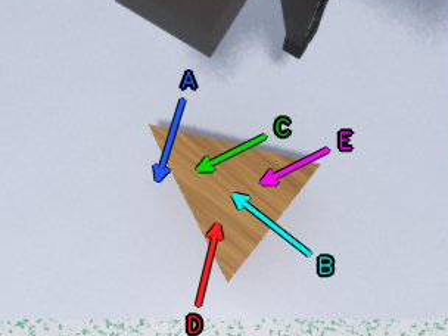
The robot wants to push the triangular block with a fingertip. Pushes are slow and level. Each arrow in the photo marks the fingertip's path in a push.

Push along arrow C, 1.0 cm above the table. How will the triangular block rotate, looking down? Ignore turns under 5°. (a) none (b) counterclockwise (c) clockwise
b
